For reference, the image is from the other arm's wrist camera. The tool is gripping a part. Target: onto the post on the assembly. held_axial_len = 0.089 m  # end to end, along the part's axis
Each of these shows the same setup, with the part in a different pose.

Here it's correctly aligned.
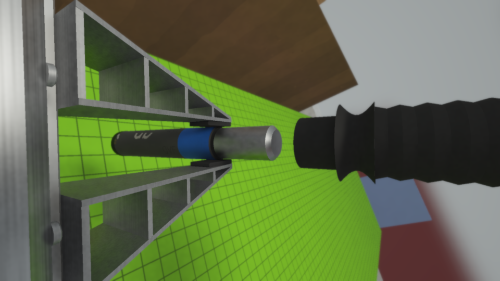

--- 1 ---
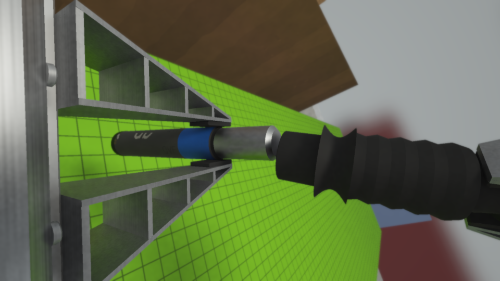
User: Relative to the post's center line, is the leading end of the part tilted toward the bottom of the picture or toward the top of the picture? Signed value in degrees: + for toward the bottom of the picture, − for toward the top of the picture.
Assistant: -8

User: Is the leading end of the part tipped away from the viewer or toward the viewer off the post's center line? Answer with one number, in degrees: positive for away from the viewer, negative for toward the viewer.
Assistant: -8
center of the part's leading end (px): [282, 154]
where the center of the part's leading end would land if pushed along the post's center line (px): [275, 154]

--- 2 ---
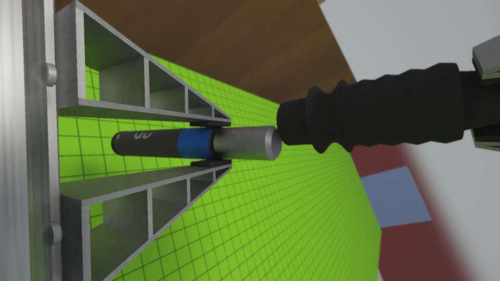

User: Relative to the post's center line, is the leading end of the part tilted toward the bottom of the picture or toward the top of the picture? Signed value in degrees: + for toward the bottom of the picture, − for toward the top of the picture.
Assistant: 4

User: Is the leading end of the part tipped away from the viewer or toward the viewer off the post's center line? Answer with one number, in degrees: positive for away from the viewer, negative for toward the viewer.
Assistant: 7
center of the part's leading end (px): [287, 123]
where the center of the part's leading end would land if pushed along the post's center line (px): [284, 123]

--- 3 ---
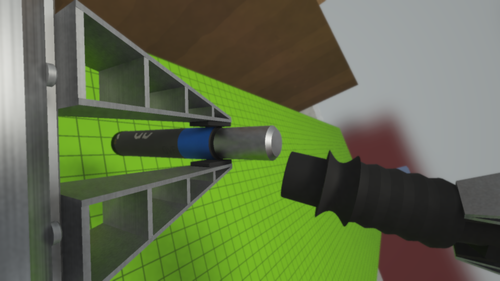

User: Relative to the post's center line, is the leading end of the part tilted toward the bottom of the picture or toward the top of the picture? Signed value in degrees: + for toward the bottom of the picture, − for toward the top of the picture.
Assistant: -11

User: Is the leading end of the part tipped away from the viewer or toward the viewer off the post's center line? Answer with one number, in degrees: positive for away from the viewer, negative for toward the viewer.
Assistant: -14
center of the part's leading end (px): [286, 173]
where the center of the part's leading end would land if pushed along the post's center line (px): [279, 173]

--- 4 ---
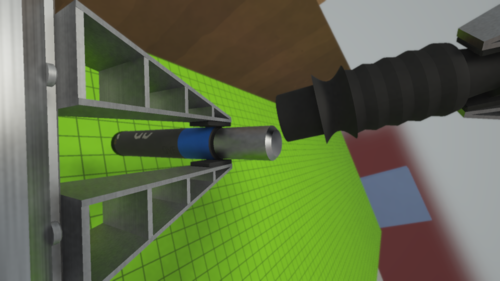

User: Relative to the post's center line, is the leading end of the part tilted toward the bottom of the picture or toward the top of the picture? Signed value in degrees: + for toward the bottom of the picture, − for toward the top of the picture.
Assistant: 11

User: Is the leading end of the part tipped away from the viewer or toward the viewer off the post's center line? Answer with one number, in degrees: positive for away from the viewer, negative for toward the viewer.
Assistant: -11
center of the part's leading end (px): [282, 118]
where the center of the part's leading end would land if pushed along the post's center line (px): [276, 119]

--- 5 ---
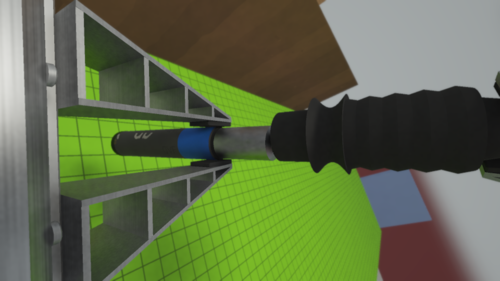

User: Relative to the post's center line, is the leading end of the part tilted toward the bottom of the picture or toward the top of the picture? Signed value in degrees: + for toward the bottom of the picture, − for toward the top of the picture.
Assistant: 1

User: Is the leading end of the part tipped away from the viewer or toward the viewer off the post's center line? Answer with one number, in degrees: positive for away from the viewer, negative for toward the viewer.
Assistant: 1
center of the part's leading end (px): [280, 136]
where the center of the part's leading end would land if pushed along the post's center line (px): [274, 137]
